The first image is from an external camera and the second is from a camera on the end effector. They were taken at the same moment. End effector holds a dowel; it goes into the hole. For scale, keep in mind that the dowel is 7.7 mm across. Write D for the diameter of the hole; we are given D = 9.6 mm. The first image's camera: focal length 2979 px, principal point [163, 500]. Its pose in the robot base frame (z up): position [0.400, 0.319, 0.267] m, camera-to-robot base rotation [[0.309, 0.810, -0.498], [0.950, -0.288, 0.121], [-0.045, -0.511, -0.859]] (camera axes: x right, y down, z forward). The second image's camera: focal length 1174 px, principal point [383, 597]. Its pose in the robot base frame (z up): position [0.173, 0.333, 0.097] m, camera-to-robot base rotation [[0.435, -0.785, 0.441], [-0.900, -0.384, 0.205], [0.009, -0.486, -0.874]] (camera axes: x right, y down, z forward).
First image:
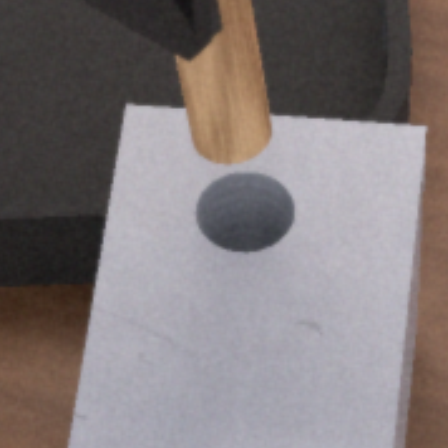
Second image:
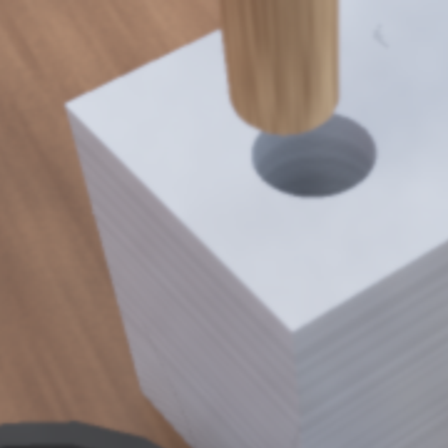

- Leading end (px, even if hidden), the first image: [232, 138]
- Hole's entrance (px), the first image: [245, 211]
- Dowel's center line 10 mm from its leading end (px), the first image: [219, 66]
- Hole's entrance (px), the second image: [314, 153]
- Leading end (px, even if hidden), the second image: [285, 100]
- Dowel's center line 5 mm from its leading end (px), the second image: [281, 41]
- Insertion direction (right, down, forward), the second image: [-0.01, 0.49, 0.87]
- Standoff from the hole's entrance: 7 mm
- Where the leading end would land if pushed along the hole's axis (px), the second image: [291, 181]
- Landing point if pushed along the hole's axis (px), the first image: [234, 184]
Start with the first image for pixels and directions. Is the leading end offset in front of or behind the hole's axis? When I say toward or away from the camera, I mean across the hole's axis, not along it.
Behind
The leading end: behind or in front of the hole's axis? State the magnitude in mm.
Behind, 3 mm
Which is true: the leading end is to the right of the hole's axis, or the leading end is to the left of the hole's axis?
Left
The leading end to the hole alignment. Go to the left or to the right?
Right
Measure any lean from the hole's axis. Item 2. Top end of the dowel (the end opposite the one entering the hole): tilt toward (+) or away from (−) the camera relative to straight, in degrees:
-4°
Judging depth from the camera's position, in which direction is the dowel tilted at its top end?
Away from the camera's position
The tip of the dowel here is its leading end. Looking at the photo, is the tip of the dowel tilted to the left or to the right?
To the right.
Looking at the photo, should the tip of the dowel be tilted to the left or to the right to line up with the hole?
To the left.
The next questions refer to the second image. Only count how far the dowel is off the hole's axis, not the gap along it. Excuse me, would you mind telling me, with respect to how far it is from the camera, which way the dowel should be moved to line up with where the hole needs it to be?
Farther from the camera
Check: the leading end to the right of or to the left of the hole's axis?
Left
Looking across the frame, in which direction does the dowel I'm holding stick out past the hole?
To the left.
